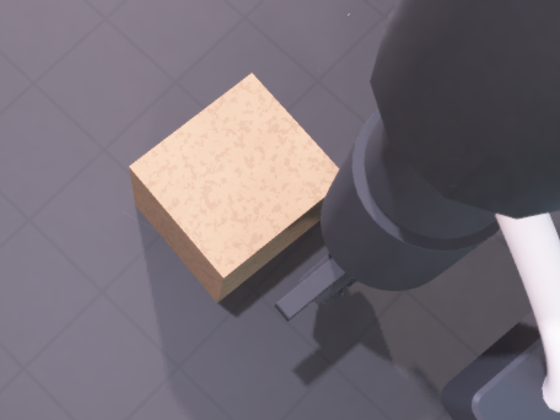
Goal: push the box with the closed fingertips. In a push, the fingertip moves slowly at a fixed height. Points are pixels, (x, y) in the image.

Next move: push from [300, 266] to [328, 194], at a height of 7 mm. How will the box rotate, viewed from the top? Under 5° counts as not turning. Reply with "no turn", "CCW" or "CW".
CCW
